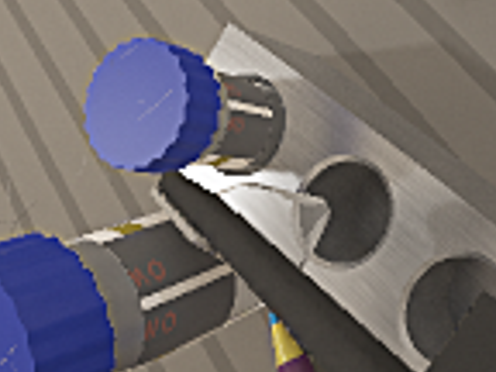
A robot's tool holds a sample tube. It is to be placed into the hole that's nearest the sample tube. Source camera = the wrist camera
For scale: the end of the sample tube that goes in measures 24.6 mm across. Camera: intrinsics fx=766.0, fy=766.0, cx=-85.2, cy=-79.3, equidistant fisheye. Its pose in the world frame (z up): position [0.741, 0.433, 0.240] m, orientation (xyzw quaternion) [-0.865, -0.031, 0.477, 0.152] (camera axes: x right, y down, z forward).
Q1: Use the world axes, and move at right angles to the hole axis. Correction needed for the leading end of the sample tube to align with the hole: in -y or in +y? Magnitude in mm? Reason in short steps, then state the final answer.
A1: Move down in the image ≈ 0.3 mm, along [0.12, -0.99, 0.00]
Move away from the camera ≈ 5.5 mm, along [-0.99, -0.12, 0.00]
y: 0.3 × -0.99 + 5.5 × -0.12 = -1.0 mm
Answer: -y, 1.0 mm
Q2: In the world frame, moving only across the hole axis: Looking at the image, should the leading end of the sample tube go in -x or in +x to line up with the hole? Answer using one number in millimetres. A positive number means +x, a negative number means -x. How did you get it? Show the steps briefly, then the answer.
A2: Move down in the image ≈ 0.3 mm, along [0.12, -0.99, 0.00]
Move away from the camera ≈ 5.5 mm, along [-0.99, -0.12, 0.00]
x: 0.3 × 0.12 + 5.5 × -0.99 = -5.4 mm
Answer: -5.4
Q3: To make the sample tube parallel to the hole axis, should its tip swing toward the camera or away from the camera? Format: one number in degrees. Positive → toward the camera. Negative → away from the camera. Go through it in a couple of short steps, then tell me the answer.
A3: Tip at x=318, y=211
50 mm back along its center line: x=152, y=286
If it were straight, that would be at x=188, y=207
The difference has a component of 36.5 px away from the camera
At about 4.69 px/mm, that's 36.5 / 4.69 = 7.8 mm
Its tail end leans asin(7.8 / 50) = 9° that way, so its tip points toward the camera
Answer: -9
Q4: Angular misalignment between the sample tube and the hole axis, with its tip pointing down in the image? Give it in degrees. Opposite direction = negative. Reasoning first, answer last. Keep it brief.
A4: Tip at x=318, y=211
50 mm back along its center line: x=152, y=286
If it were straight, that would be at x=188, y=207
The difference has a component of 83.1 px down in the image
At about 5.8 px/mm, that's 83.1 / 5.8 = 14.3 mm
Its tail end leans asin(14.3 / 50) = 17° that way, so its tip points up in the image
Answer: -17
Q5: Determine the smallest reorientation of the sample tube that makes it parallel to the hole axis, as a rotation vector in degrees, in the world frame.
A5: [-18, 7, 0]
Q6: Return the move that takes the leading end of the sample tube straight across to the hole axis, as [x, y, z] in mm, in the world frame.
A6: [-5.4, -0.9, 0.0]
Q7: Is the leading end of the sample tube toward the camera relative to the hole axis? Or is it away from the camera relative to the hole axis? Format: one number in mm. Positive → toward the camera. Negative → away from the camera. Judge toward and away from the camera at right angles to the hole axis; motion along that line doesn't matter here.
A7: 5.5
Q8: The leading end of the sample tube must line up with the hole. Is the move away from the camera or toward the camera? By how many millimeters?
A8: away, 5.5 mm
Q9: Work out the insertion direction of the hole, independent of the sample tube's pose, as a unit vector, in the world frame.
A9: [0.00, 0.00, -1.00]
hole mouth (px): x=341, y=212
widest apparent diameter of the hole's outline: 105 px
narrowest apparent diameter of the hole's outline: 90 px
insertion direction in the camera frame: [0.82, 0.29, 0.50]
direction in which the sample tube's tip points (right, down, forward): [0.90, -0.02, 0.44]
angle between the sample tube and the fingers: 64 degrees
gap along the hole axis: 24.7 mm
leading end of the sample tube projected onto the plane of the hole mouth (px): x=361, y=211
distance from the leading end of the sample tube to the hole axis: 5.5 mm
